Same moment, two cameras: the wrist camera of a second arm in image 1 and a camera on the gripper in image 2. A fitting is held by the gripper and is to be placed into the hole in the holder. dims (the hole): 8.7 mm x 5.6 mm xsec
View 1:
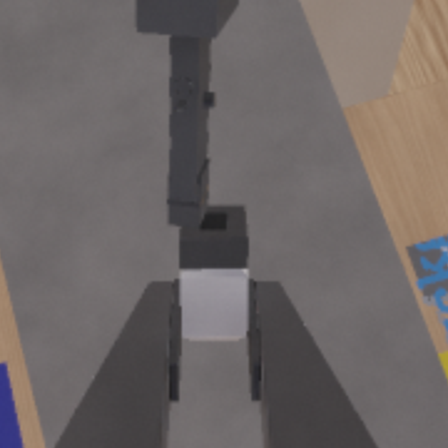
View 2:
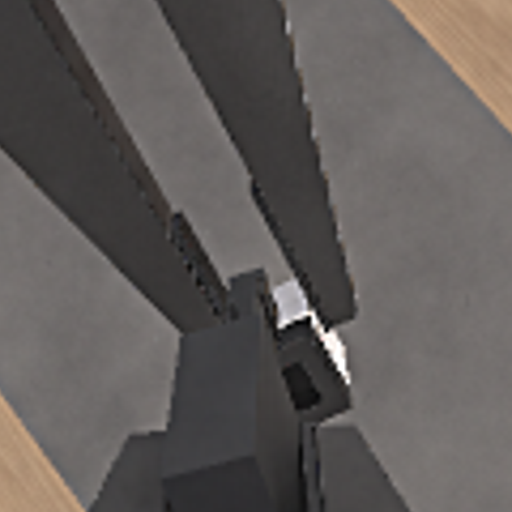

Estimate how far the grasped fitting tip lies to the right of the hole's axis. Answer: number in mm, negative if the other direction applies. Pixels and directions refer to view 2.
-5
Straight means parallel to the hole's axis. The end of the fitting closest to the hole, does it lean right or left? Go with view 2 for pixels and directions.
It leans right.
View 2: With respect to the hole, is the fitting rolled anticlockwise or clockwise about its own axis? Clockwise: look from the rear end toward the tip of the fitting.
clockwise
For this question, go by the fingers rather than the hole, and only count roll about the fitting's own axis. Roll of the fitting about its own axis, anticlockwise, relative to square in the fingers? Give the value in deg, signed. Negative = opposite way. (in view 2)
+17
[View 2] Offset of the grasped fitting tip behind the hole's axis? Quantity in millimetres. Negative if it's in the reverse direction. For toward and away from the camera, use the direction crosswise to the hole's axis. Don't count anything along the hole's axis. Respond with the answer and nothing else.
-24
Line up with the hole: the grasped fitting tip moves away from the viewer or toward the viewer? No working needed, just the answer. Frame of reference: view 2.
away
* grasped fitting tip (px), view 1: (188, 216)
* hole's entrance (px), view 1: (213, 220)
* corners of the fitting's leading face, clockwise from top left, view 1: (178, 204), (207, 207), (199, 228), (168, 225)
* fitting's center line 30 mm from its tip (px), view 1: (191, 27)
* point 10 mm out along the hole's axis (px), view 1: (213, 172)
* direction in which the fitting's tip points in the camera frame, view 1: [-0.04, 0.85, 0.53]
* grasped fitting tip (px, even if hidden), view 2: (255, 295)
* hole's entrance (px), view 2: (296, 388)
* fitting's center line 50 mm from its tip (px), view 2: (245, 479)
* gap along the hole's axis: 11 mm
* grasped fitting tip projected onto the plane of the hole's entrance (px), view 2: (253, 262)
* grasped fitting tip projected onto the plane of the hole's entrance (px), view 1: (189, 277)
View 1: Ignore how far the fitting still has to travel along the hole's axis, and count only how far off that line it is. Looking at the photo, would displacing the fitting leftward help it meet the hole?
No
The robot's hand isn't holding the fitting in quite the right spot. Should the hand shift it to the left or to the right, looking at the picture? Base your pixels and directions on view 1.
It should shift it to the right.
